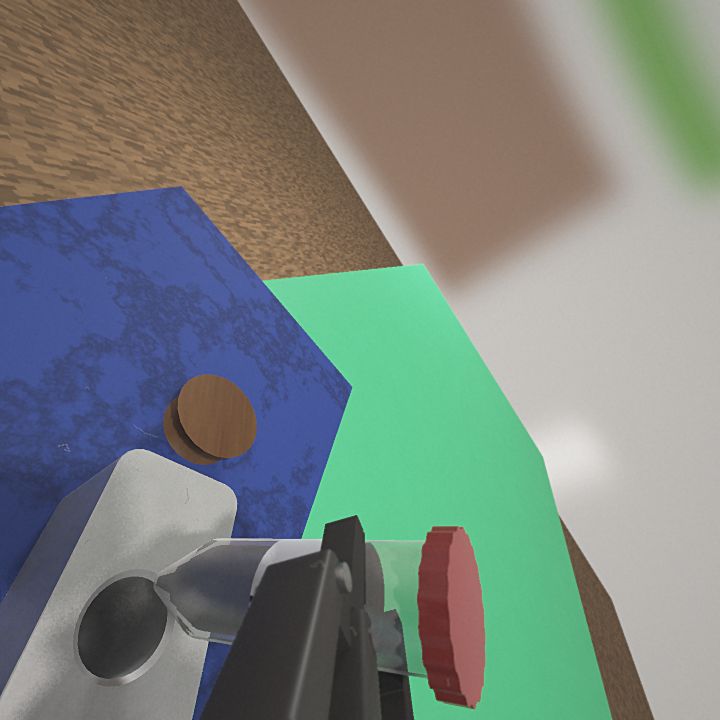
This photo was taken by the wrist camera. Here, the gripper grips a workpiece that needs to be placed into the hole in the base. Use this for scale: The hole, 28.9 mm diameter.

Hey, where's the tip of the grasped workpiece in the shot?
(162, 581)

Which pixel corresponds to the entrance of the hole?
(129, 622)

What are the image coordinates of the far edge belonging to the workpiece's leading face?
(171, 577)

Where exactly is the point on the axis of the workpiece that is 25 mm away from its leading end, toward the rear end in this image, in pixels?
(213, 585)

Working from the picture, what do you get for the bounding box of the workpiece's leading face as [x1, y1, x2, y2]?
[153, 569, 171, 592]

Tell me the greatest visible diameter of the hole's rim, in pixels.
110 px

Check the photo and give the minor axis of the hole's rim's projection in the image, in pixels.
80 px

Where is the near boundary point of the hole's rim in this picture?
(80, 643)

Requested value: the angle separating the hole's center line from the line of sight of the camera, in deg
26 degrees

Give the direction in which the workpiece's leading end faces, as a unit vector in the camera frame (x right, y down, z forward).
[-0.89, 0.19, 0.41]

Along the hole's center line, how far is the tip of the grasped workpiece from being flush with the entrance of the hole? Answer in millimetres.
9.7 mm

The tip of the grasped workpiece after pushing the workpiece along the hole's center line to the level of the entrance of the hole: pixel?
(147, 587)

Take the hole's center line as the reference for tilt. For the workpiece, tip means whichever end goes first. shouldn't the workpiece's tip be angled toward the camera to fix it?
no

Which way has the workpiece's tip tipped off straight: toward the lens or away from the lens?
Toward the lens, by 6°.

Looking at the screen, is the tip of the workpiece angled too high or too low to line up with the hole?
Too high

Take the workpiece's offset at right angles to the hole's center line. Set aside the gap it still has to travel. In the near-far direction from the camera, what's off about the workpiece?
It's too far from the camera.

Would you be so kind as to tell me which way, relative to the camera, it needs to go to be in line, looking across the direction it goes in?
Toward the camera
